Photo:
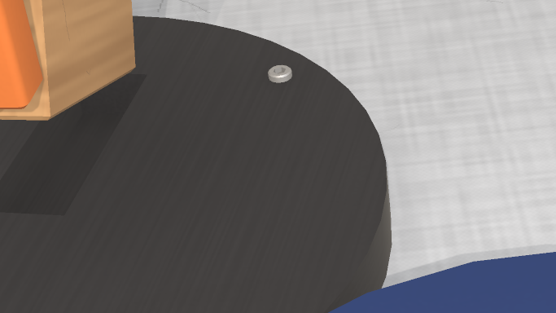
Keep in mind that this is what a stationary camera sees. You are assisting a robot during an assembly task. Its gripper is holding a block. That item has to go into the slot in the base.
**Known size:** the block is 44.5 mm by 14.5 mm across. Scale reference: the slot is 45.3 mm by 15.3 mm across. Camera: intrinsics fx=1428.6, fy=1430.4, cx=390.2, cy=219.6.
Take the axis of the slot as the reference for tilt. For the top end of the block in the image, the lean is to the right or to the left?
right
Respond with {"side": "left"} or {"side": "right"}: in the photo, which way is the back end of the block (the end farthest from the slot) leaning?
{"side": "right"}
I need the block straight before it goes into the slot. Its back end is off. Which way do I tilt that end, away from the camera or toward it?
Toward the camera.
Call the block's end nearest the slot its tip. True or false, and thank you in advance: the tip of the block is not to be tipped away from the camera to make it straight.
False
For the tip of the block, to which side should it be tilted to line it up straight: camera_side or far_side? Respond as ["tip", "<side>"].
["tip", "far_side"]
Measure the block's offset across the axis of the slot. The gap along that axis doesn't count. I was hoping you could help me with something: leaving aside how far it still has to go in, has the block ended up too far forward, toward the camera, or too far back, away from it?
forward
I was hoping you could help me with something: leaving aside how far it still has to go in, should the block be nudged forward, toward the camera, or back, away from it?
back
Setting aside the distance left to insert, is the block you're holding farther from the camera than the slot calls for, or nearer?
Nearer
